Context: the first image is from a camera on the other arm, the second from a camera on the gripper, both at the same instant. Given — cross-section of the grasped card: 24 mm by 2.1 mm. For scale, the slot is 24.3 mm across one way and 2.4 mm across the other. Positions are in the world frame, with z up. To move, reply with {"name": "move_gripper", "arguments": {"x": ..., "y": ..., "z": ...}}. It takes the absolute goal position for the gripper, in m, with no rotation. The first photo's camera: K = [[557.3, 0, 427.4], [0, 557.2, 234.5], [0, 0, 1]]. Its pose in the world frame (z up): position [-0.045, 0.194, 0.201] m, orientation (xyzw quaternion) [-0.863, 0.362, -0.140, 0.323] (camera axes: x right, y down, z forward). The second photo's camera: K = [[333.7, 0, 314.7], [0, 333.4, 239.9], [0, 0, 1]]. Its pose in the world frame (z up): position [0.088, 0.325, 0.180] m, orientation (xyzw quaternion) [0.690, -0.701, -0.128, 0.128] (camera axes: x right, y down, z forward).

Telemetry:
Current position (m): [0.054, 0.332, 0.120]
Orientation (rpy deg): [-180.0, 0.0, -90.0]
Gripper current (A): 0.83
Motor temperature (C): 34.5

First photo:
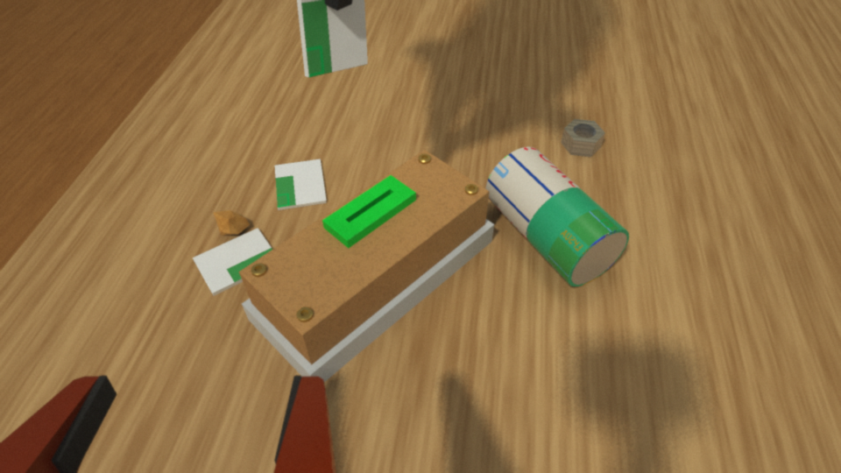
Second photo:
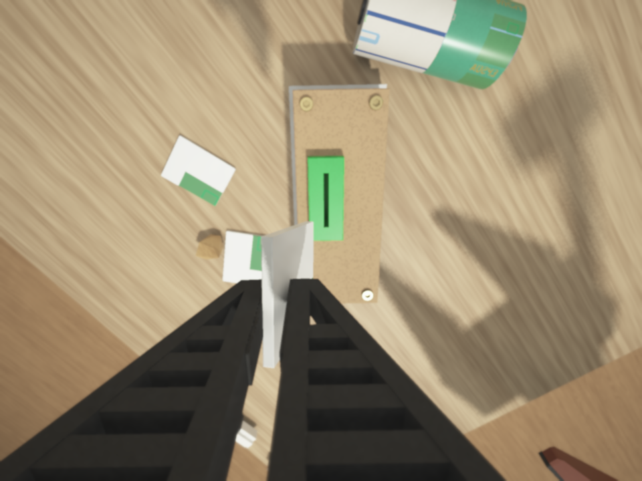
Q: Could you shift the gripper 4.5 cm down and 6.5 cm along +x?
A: {"name": "move_gripper", "arguments": {"x": 0.119, "y": 0.332, "z": 0.075}}
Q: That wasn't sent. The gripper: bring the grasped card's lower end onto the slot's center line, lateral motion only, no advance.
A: {"name": "move_gripper", "arguments": {"x": 0.057, "y": 0.325, "z": 0.120}}
